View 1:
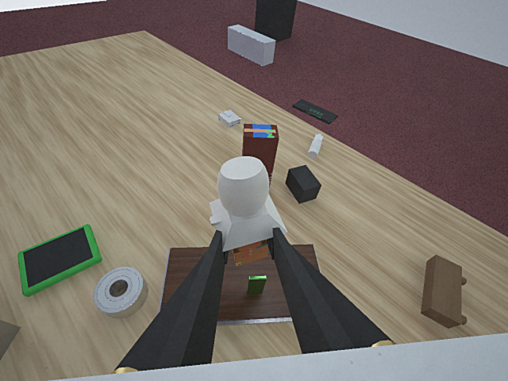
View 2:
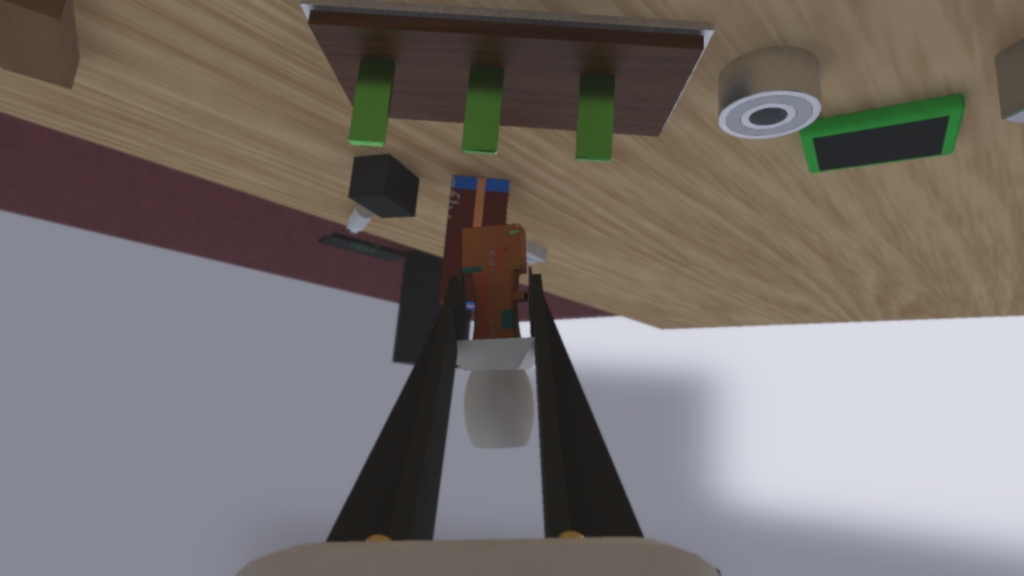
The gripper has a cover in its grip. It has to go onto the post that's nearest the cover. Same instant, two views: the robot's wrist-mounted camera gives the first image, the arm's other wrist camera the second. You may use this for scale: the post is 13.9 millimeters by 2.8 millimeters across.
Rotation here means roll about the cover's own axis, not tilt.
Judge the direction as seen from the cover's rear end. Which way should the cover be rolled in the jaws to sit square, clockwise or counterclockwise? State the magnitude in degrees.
13° clockwise
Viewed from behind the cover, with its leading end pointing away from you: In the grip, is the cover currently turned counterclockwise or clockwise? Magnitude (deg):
13° counterclockwise
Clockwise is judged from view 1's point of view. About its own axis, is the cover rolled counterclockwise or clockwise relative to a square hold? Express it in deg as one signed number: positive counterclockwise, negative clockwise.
13
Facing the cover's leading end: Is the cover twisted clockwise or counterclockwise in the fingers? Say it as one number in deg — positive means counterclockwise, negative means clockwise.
-13
